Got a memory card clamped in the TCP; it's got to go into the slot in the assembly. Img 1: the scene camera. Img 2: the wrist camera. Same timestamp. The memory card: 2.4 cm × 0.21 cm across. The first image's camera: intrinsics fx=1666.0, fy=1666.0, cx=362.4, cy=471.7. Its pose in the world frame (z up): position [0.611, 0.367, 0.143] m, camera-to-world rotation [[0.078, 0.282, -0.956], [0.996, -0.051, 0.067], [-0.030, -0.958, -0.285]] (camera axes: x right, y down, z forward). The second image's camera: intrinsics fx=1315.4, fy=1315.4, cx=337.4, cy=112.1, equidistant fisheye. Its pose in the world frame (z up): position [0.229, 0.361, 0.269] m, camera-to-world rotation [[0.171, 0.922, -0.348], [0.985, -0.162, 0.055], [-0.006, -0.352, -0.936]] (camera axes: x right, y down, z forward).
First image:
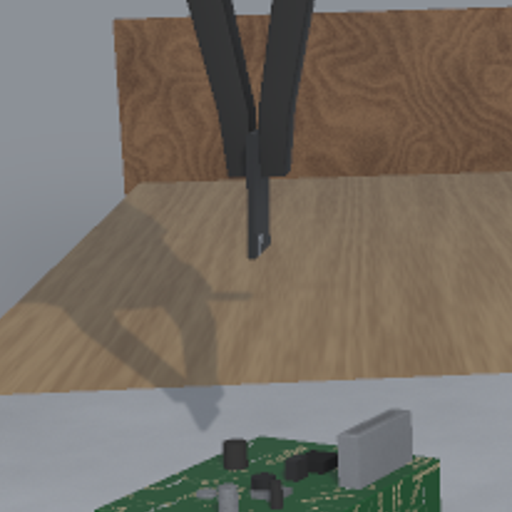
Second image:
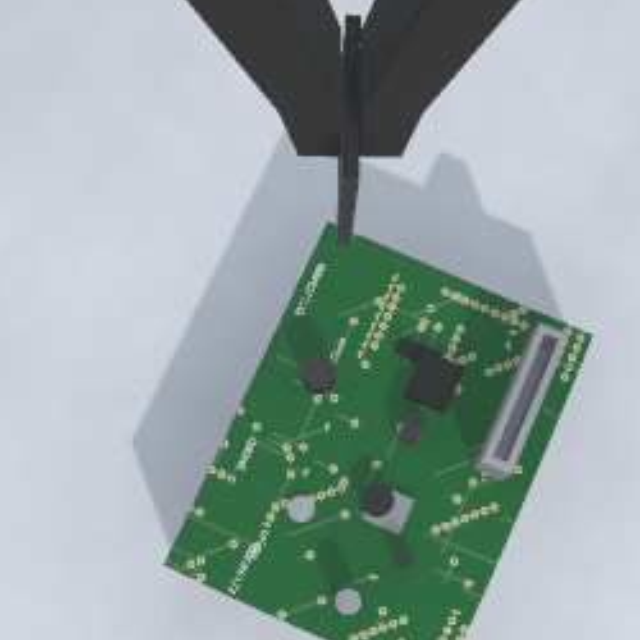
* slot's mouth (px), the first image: x=375, y=421
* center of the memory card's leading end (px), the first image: x=259, y=252
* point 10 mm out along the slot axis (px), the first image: x=374, y=383
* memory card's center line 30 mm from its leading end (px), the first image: x=257, y=138
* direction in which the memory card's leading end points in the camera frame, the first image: [0.00, 0.96, 0.28]
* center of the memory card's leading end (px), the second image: x=344, y=170
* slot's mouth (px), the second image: x=526, y=397
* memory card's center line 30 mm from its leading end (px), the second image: x=351, y=100
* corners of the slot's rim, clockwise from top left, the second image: x=544, y=333, x=558, y=338, x=506, y=462, x=492, y=456
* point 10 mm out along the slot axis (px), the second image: x=533, y=389
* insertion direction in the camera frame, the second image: [0.01, 0.35, 0.94]
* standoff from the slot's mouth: 39 mm
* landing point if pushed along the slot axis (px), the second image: x=344, y=235
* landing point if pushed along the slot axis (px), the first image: x=266, y=393
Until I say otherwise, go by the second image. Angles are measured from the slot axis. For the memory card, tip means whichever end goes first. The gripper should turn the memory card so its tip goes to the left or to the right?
So the tip goes to the right.
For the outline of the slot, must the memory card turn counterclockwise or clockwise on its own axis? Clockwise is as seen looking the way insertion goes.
clockwise
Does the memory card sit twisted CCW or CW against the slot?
It sits twisted 24° CCW.
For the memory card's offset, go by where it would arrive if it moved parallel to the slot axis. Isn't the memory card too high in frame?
Yes
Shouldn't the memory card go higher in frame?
No
